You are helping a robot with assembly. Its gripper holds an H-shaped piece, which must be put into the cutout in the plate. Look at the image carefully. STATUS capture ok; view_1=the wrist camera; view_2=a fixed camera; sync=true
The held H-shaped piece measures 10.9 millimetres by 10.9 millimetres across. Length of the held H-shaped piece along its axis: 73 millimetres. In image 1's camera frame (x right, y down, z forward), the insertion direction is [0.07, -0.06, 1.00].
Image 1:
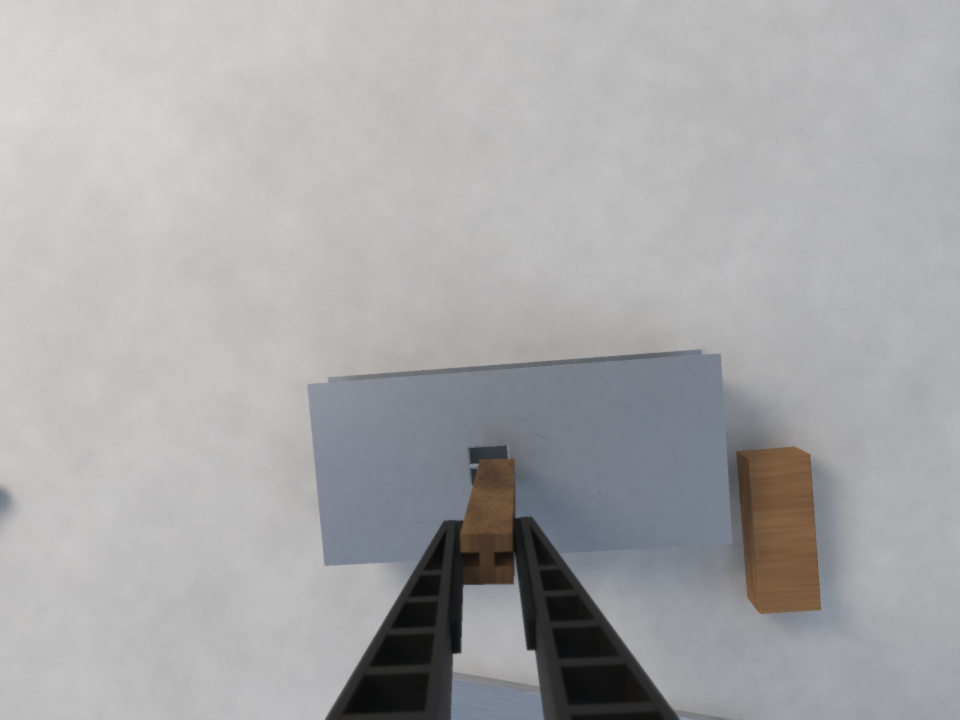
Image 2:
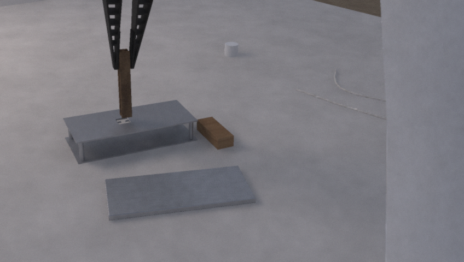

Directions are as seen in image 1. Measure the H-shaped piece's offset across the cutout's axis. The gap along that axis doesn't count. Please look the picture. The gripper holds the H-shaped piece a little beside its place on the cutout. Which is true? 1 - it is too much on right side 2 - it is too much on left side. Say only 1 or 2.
1
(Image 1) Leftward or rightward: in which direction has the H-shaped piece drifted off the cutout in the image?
Rightward
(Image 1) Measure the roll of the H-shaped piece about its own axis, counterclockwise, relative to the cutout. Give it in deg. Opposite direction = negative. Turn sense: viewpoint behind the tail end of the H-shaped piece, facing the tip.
-2
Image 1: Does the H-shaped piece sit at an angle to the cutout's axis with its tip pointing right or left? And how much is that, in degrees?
0°
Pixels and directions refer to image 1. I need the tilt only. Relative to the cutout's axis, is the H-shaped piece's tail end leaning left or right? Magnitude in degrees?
0°
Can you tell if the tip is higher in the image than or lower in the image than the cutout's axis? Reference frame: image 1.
lower
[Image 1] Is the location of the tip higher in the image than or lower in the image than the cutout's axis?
lower
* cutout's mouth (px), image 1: (489, 466)
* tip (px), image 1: (497, 476)
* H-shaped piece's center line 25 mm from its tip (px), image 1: (495, 497)
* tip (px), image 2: (125, 115)
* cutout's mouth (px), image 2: (123, 120)
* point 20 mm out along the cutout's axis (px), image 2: (122, 103)
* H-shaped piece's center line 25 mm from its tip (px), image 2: (125, 94)
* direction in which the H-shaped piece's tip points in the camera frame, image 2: [-0.05, 0.89, 0.45]
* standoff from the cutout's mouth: 6 mm
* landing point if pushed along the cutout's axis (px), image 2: (126, 121)
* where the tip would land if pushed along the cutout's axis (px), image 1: (498, 471)
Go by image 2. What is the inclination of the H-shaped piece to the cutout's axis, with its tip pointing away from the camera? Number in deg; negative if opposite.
0
